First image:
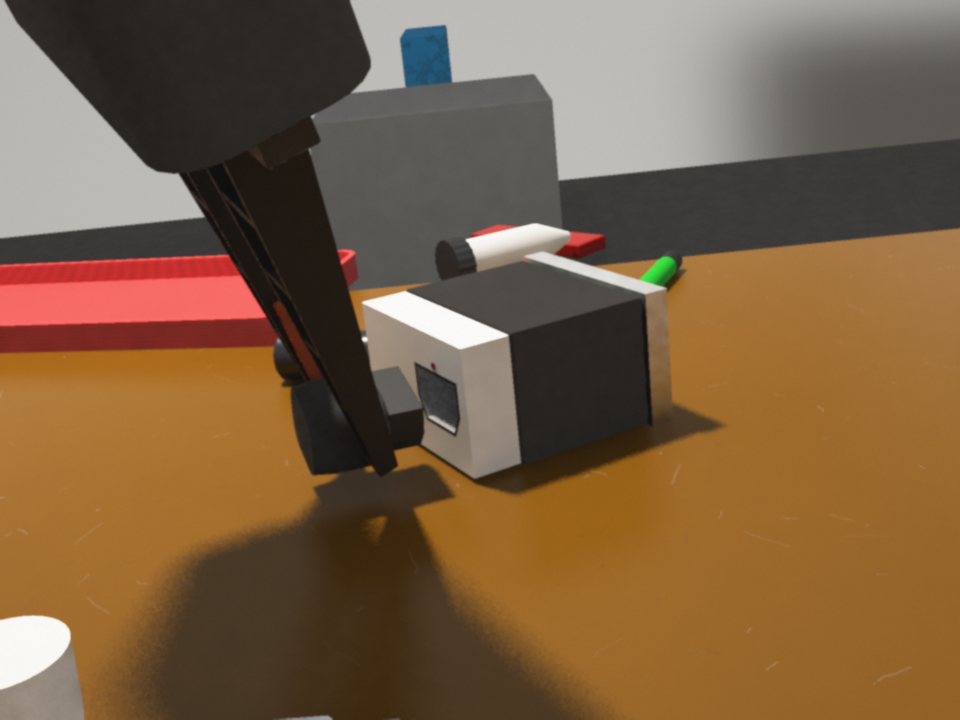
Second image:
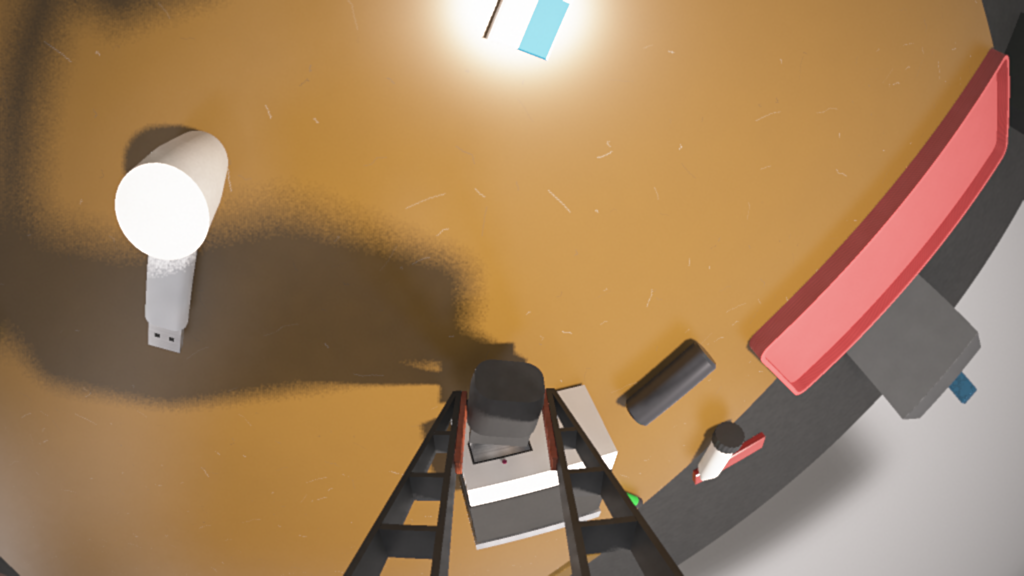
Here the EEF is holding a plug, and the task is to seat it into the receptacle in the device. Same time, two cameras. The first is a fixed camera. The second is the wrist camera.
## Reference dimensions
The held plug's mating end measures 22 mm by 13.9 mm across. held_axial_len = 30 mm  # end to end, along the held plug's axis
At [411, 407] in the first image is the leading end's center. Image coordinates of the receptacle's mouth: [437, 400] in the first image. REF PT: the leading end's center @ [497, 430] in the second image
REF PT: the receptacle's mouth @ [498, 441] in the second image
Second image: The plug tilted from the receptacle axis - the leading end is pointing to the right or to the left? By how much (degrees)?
left, 10°

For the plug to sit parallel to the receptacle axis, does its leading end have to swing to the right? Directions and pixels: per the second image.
yes
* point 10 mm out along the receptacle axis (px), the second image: [497, 427]

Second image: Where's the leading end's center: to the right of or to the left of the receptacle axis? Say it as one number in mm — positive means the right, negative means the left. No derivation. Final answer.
0
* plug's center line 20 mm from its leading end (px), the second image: [505, 398]

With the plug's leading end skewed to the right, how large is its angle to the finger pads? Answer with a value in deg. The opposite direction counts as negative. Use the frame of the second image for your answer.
-10
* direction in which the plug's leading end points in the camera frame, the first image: [0.94, -0.19, 0.30]

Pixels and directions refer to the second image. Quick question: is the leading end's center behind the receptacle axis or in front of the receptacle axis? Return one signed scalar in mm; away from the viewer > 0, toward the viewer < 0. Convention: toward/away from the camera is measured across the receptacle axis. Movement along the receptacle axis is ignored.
0
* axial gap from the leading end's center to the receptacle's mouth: 8 mm

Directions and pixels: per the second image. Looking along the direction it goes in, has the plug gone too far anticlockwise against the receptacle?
No

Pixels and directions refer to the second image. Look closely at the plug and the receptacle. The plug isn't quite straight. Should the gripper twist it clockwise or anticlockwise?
anticlockwise

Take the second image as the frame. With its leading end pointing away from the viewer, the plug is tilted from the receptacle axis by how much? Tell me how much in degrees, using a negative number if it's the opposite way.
-1
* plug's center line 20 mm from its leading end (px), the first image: [339, 423]
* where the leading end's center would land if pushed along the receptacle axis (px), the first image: [437, 400]
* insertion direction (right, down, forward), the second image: [0.01, 0.77, 0.63]
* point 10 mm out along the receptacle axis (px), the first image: [405, 410]
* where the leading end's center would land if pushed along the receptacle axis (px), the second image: [498, 441]

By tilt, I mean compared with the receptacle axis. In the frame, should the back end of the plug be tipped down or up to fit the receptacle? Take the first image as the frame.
down

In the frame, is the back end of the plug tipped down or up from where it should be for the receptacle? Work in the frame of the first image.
up
